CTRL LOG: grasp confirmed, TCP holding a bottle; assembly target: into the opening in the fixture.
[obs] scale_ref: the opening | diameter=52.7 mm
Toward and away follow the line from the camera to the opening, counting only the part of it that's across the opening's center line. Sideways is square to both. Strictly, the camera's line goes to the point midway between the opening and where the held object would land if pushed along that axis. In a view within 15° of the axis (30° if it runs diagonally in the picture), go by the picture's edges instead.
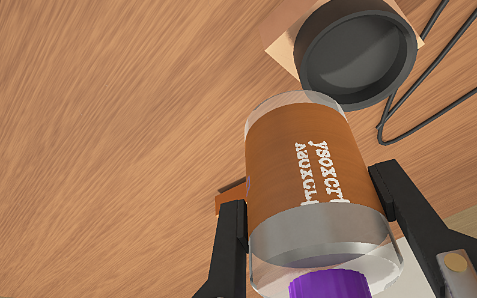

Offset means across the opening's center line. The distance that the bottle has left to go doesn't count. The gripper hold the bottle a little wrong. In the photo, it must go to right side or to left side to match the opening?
Right side
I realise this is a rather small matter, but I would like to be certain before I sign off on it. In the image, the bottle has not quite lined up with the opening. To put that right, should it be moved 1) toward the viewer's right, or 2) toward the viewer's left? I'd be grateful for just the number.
1
